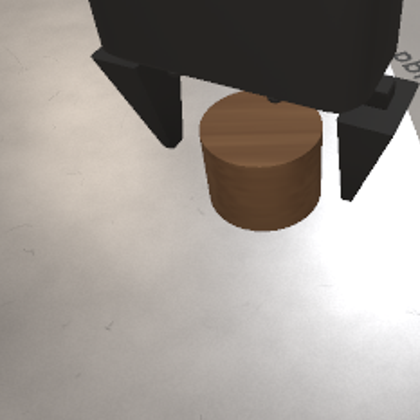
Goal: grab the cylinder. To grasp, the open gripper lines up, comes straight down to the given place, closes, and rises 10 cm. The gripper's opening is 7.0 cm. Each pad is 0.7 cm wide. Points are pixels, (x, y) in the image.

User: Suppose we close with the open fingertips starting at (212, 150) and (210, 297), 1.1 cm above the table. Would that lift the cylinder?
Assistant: No
